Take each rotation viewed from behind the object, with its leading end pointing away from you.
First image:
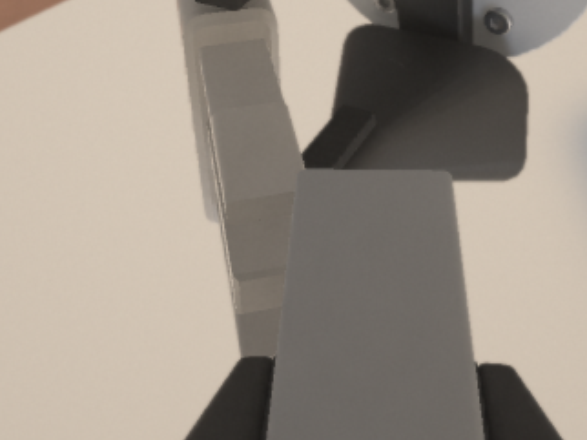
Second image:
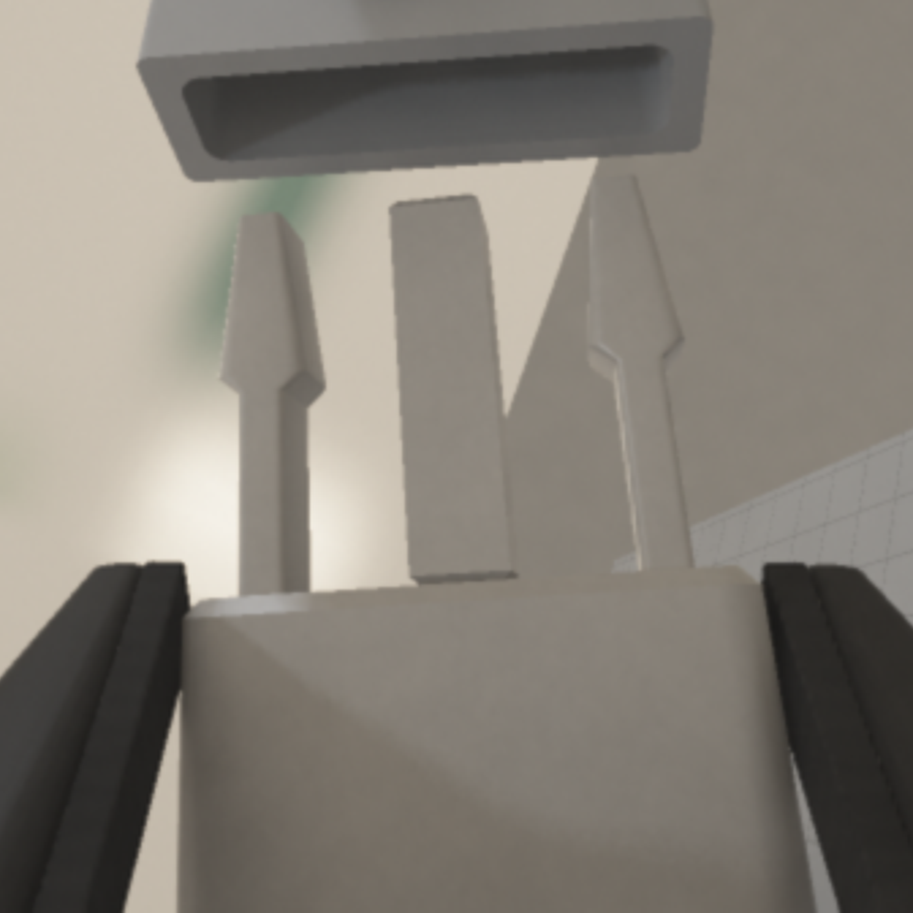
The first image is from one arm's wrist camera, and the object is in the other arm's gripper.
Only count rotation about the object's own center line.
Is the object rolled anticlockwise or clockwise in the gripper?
Anticlockwise
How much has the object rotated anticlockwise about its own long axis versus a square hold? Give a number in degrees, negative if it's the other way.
6
